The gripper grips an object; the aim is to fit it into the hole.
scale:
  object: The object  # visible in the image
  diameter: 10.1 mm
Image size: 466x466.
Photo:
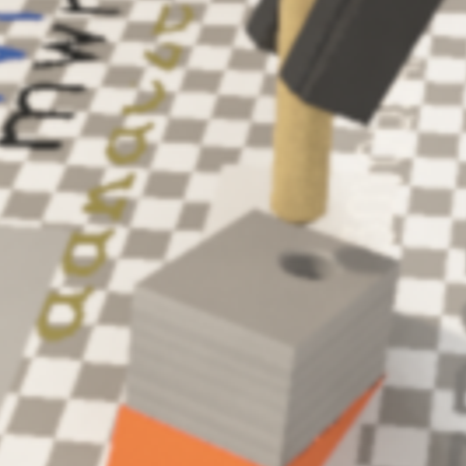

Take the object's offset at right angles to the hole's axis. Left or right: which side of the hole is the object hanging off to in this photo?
left
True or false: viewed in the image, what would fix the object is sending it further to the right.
True
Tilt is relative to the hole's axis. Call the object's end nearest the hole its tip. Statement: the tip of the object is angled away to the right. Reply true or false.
true
